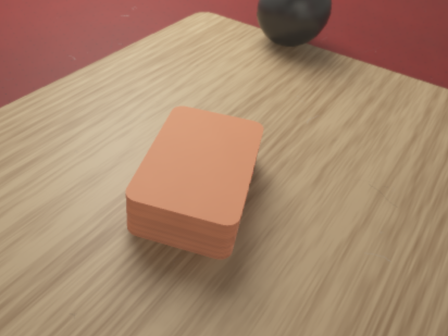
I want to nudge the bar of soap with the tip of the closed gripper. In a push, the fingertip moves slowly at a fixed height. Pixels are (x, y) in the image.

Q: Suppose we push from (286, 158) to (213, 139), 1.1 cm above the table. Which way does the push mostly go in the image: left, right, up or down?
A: left

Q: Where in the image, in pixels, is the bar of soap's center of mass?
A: (199, 173)

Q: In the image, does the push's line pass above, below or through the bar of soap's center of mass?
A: Above it

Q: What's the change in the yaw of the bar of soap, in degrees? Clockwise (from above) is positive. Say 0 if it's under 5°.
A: -33
